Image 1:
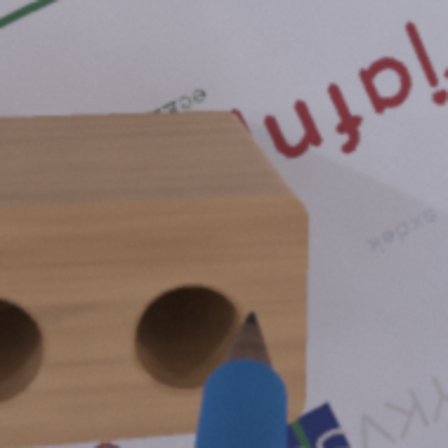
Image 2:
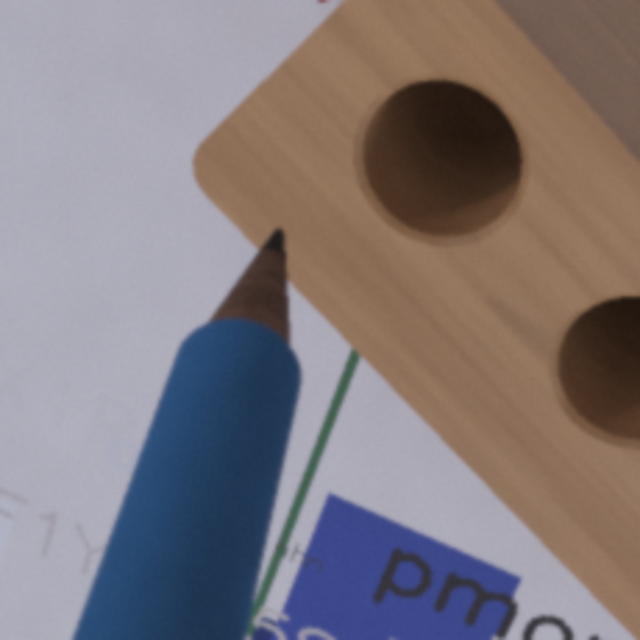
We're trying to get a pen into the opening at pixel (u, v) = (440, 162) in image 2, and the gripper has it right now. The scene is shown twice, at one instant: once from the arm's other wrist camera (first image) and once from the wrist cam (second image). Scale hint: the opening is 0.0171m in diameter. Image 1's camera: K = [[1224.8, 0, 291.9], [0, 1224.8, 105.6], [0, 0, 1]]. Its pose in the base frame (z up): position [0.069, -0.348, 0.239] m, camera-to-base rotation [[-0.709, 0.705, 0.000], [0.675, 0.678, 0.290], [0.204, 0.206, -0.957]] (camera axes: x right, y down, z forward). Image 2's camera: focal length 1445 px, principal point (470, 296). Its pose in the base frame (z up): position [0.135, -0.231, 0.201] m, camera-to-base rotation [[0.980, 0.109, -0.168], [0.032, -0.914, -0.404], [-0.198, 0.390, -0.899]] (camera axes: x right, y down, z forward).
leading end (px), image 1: (251, 315)
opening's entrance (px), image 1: (190, 340)
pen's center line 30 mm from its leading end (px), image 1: (242, 421)
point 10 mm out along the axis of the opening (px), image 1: (198, 366)
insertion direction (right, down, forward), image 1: [-0.20, -0.21, 0.96]
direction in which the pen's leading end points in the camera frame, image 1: [0.00, -0.25, 0.97]
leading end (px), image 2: (279, 232)
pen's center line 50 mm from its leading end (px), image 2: (174, 591)
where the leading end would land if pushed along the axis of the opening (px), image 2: (329, 176)
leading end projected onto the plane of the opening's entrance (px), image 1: (232, 274)

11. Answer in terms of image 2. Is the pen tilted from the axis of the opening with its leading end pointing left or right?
left

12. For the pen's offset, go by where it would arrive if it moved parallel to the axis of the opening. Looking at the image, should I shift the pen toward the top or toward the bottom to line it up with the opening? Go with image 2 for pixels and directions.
Shift it toward the top of the image.

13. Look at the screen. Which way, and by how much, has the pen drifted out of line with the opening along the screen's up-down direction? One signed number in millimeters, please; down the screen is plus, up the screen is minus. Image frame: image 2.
+2.3 mm

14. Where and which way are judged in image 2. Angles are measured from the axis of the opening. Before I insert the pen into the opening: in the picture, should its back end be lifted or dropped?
Lifted

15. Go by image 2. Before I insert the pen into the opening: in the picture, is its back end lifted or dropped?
Dropped

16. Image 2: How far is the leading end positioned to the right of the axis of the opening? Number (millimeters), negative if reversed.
-12.0

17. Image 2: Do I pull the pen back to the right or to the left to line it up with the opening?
right
